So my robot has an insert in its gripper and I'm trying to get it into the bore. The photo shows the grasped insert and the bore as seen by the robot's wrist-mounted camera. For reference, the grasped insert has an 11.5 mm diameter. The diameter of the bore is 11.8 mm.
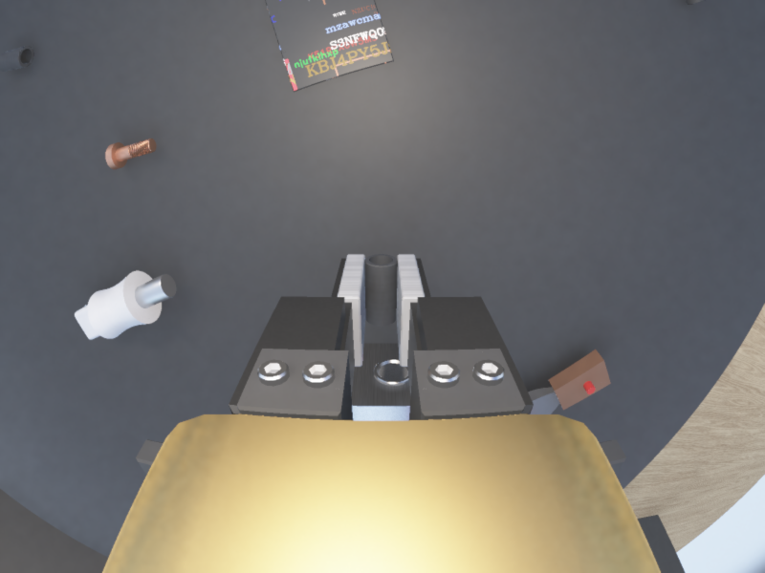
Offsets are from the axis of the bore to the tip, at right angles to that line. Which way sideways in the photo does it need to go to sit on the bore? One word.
right
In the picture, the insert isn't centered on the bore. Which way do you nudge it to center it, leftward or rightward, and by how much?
Rightward, 5.1 mm
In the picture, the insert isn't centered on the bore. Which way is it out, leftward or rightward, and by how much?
Leftward, 5.1 mm
